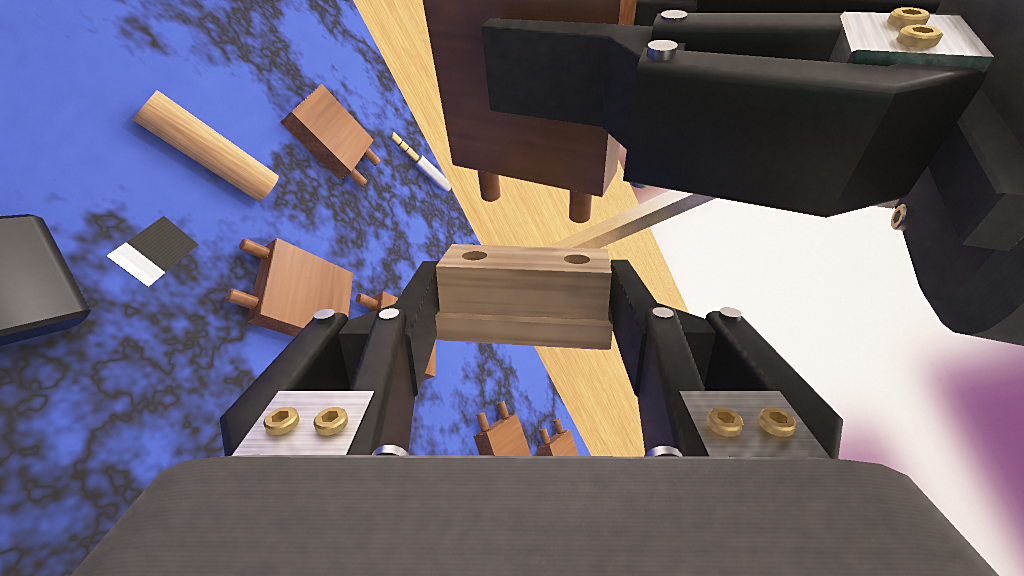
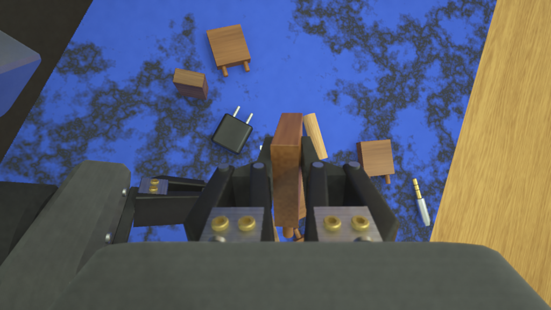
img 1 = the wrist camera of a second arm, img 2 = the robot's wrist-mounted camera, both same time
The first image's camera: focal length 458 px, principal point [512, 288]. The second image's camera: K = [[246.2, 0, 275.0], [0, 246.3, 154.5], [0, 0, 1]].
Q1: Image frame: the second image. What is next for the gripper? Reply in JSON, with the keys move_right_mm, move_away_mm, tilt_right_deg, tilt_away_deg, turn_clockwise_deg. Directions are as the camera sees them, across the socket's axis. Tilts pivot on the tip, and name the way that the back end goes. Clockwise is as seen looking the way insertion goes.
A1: {"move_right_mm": -13.9, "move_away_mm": -5.8, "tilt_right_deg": 19, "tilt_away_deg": 10, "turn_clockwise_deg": -19}

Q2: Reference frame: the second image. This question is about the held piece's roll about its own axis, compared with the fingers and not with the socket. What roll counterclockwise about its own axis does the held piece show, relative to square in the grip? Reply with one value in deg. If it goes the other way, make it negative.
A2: -6
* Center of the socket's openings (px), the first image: [525, 257]
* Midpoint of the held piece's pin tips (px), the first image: [533, 207]
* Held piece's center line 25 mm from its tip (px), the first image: [530, 131]
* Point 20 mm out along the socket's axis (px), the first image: [524, 188]
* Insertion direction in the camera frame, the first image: [0.01, 0.90, 0.43]
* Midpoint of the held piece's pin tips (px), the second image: [290, 217]
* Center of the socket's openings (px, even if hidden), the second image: [262, 226]
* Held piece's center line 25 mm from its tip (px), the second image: [289, 185]
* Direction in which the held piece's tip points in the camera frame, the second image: [0.04, 0.88, 0.47]
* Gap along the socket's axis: 10.8 mm
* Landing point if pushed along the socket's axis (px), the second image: [284, 230]
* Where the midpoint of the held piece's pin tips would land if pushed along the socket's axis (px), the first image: [533, 240]

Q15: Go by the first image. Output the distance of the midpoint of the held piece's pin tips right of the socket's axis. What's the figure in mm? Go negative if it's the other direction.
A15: 2.6

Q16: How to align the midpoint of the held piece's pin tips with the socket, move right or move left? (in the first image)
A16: Left

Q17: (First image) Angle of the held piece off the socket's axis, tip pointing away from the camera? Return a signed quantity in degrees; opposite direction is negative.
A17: 22

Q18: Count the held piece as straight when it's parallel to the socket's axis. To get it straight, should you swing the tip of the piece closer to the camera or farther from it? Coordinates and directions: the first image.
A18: closer
